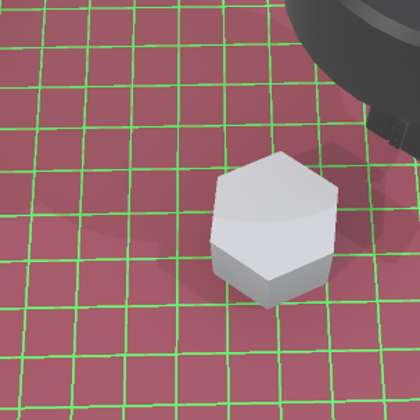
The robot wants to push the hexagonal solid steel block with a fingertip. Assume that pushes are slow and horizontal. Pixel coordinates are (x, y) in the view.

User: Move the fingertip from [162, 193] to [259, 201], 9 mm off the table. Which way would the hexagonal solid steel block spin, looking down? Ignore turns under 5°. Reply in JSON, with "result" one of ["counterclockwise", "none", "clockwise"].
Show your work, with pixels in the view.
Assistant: In the view, it goes mostly right.
The center of mass is at [273, 231]. Projected to the push's height, it's at [273, 236].
The push's line passes above the center of mass.
Pushing right, above the center of mass, turns it clockwise.
Answer: {"result": "clockwise"}
